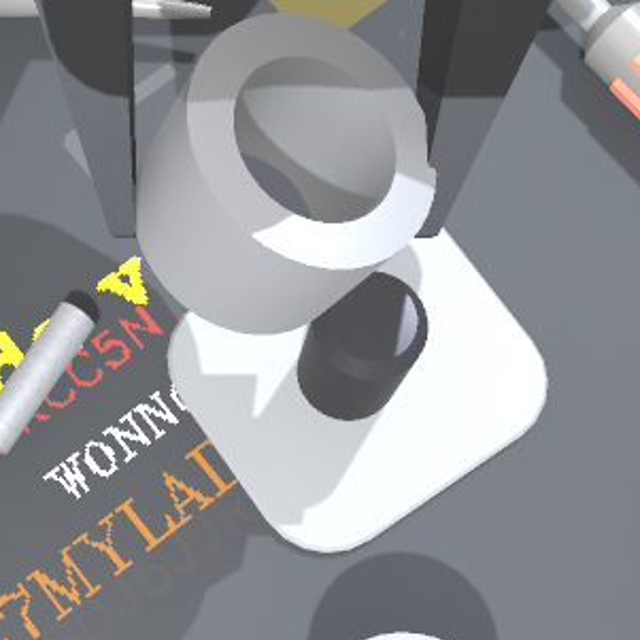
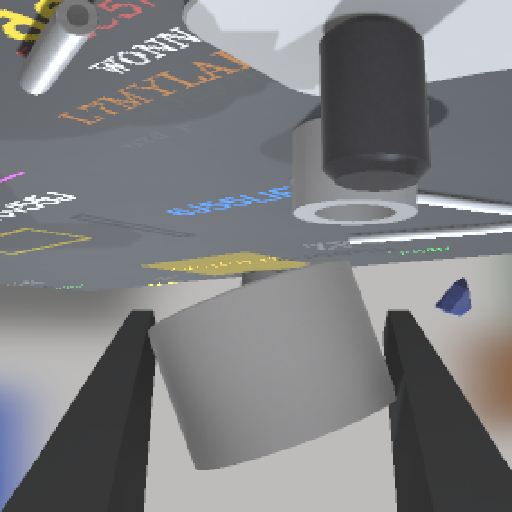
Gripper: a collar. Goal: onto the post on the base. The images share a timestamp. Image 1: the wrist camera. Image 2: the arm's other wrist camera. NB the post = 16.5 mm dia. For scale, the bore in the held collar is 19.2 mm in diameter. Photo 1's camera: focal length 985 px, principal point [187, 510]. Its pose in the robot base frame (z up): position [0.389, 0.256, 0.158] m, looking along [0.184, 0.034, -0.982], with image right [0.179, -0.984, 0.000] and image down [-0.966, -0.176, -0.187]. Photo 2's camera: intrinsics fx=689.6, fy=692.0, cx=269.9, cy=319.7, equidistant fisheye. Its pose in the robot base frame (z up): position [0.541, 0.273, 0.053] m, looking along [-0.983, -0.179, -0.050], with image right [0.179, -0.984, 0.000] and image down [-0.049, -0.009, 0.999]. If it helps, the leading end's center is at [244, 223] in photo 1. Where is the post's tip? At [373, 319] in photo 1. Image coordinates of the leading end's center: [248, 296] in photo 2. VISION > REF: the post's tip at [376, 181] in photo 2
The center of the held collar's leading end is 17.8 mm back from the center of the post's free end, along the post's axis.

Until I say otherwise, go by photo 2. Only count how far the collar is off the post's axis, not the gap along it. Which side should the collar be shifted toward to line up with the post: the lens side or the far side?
the far side

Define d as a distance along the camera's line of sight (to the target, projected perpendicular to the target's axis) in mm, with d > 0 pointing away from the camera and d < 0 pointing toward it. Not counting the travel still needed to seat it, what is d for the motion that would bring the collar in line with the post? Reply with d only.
6.7

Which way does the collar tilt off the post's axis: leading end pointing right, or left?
Left

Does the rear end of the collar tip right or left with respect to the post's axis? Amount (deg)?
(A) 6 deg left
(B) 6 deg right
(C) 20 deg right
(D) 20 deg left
C

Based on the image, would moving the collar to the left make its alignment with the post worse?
Yes

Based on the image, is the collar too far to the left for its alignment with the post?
Yes
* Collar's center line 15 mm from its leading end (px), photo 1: [298, 161]
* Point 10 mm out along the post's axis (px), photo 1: [387, 290]
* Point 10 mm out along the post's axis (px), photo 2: [378, 247]
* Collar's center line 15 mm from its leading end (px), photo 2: [284, 400]
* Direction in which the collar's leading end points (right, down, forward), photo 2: [-0.34, -0.94, 0.06]
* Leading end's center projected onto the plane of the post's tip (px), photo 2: [248, 171]
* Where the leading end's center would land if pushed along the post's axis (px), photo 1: [237, 282]

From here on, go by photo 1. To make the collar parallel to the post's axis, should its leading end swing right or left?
Right

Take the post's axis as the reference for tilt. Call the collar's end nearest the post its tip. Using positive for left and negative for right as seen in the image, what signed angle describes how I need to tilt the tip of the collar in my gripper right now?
-19°

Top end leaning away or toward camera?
away

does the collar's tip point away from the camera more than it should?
no

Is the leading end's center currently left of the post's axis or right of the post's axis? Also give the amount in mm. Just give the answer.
Left, 19.8 mm

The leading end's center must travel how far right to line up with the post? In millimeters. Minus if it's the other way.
19.8
